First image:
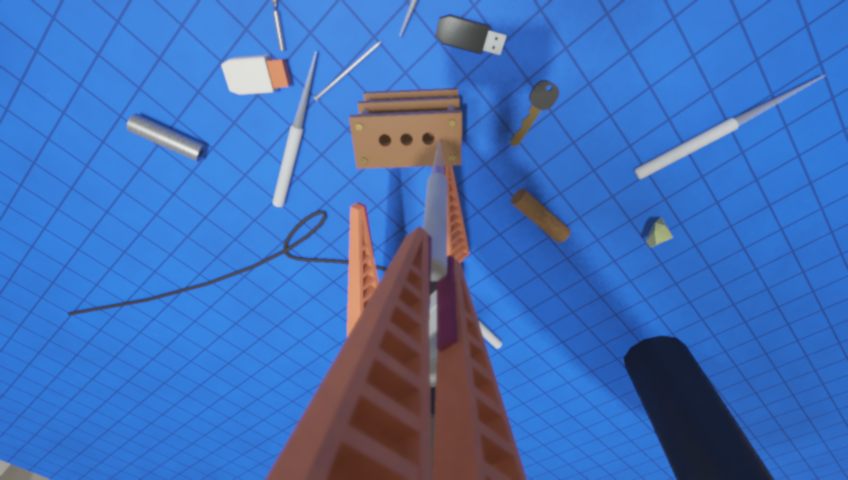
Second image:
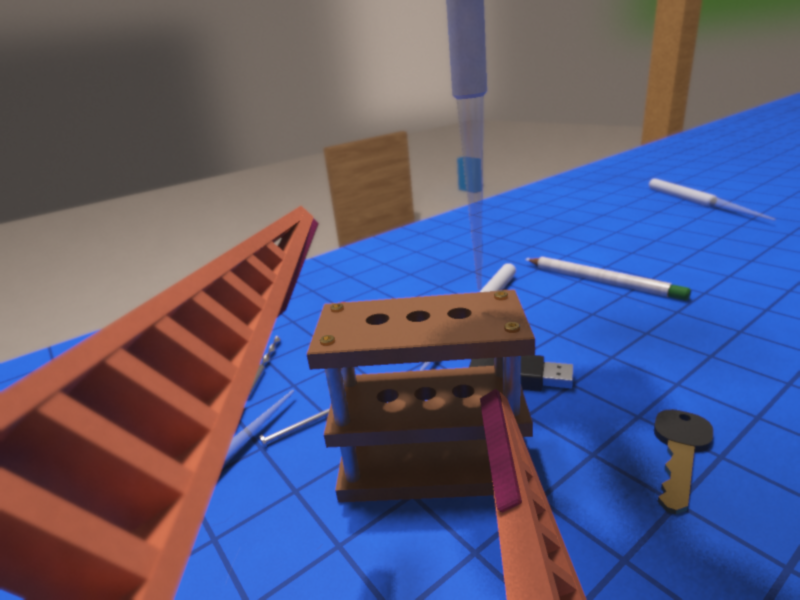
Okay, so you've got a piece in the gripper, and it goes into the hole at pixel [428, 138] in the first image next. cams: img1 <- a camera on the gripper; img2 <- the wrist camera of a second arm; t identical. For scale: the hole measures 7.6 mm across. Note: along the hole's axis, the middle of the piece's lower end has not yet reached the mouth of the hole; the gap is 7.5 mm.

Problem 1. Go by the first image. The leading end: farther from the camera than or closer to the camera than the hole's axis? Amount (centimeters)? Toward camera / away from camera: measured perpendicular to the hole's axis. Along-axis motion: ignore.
Closer, 0.08 cm
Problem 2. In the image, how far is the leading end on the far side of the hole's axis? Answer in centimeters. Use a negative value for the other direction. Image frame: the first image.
-0.08
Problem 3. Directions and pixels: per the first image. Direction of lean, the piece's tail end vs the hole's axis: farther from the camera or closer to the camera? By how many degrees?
Closer, 1.2°
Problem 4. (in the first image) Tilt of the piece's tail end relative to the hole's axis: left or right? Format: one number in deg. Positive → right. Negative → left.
-1.2
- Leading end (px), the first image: (439, 142)
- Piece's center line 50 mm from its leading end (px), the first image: (437, 177)
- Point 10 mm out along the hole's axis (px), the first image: (427, 144)
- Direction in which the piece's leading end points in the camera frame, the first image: [0.05, -0.53, 0.84]
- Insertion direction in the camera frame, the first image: [0.03, -0.55, 0.83]
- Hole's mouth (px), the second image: (459, 313)
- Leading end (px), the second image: (479, 289)
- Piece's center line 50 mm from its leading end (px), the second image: (470, 114)
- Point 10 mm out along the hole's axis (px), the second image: (457, 284)
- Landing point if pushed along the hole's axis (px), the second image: (480, 311)
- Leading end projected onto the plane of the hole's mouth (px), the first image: (439, 137)
